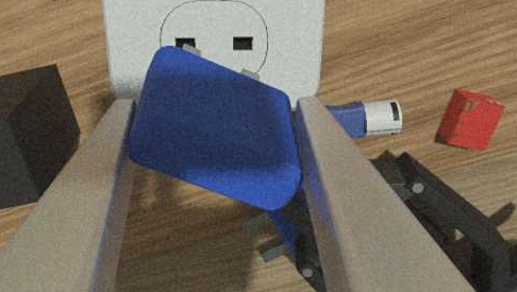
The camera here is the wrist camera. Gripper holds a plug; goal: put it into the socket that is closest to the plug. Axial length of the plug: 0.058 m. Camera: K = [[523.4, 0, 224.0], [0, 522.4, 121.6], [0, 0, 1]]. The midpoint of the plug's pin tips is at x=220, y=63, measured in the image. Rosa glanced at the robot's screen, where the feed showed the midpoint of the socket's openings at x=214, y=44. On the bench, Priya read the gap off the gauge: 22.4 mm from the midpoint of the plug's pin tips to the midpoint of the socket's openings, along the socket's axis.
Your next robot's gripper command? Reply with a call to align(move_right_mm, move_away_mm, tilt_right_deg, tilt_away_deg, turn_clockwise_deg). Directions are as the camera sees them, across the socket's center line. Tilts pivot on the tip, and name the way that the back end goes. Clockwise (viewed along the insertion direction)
align(-1.9, -0.8, 2, -11, -26)
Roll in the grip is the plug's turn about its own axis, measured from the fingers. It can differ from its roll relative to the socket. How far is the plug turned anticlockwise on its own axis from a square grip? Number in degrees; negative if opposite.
-25
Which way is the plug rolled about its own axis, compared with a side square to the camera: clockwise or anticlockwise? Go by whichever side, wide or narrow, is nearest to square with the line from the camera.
Clockwise
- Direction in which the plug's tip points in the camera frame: [0.01, -0.57, 0.82]
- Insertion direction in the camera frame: [-0.02, -0.40, 0.92]
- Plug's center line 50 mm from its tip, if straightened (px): x=222, y=121
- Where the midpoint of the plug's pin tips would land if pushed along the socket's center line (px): x=219, y=45
